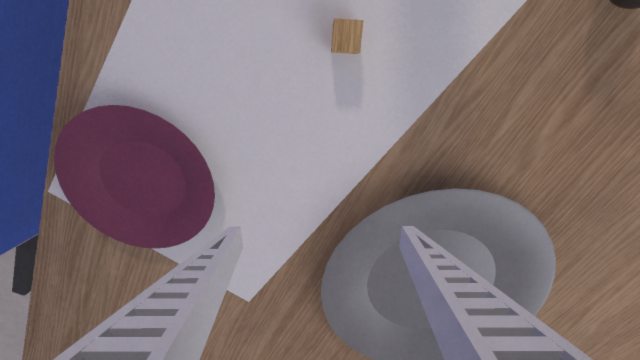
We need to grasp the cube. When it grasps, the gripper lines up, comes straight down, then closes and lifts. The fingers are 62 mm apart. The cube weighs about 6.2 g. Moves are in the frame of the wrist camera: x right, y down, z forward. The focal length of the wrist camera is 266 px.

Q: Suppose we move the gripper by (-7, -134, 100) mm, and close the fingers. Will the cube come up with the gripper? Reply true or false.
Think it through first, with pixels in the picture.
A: Open fingertips: (270, 33) and (351, 33)
Their height above the table: 17 mm
Way in: a finger hits the cube at (358, 39).
Answer: false
